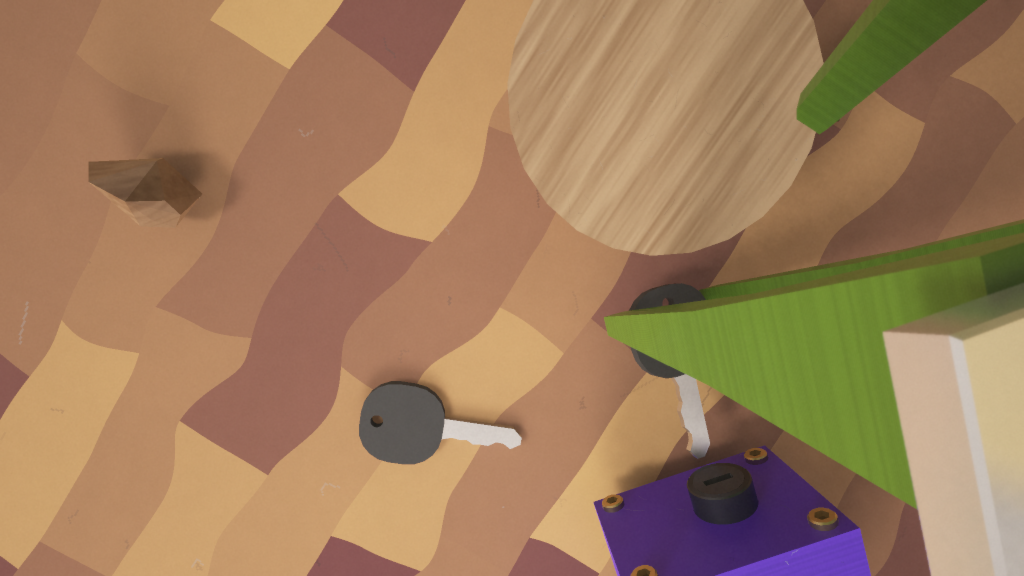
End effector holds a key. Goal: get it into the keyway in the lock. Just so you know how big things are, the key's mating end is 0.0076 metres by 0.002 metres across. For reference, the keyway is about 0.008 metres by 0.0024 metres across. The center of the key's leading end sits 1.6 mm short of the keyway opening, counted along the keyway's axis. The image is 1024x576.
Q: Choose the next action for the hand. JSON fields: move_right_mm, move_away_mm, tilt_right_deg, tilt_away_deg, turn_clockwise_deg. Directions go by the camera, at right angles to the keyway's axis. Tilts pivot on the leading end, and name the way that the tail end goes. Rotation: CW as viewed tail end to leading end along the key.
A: {"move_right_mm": 3.2, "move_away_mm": -10.7, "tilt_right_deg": -3, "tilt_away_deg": -8, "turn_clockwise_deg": 16}
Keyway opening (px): (718, 479)
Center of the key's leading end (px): (699, 456)
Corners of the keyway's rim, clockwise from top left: (702, 481), (730, 472), (733, 477), (706, 486)
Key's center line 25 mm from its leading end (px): (681, 374)
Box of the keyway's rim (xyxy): [702, 472, 733, 486]
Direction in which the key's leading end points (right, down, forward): [0.23, 0.97, 0.06]
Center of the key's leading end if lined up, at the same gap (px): (716, 474)
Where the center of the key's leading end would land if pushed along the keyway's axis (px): (700, 461)
